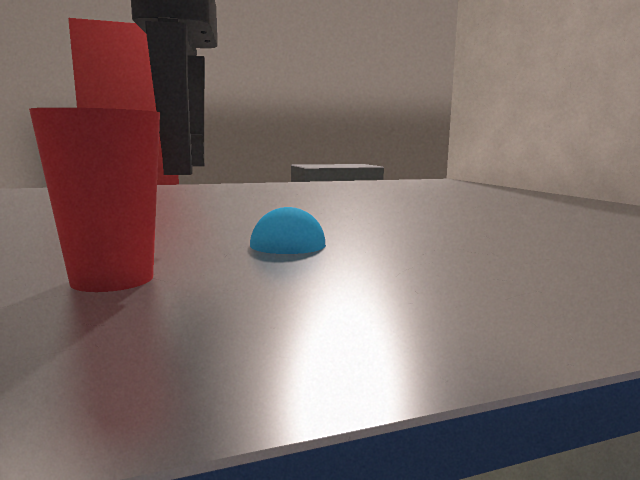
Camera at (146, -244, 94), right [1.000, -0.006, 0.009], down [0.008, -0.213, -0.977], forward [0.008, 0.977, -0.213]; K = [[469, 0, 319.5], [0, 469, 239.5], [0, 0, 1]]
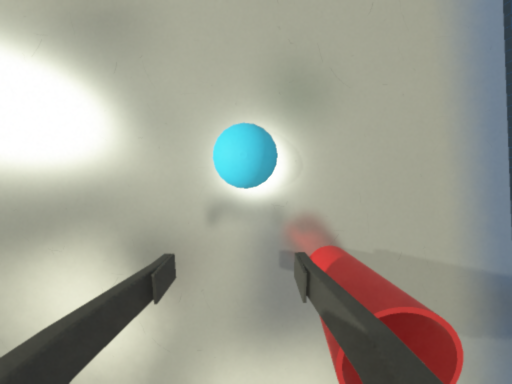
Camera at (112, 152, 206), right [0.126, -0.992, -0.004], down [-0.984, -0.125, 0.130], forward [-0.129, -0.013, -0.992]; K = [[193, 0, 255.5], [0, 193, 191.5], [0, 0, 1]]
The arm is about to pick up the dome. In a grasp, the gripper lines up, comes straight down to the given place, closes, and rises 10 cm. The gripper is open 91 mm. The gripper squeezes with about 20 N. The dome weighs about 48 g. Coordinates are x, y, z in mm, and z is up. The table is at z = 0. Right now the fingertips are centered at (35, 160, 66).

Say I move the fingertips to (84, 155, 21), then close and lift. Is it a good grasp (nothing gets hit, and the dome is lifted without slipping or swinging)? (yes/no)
no

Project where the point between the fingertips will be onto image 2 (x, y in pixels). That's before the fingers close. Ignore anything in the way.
(250, 194)

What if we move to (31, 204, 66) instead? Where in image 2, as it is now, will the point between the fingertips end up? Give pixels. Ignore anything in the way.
(177, 263)

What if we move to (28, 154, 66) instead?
(240, 274)

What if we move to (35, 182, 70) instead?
(204, 264)

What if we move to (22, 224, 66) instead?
(150, 271)
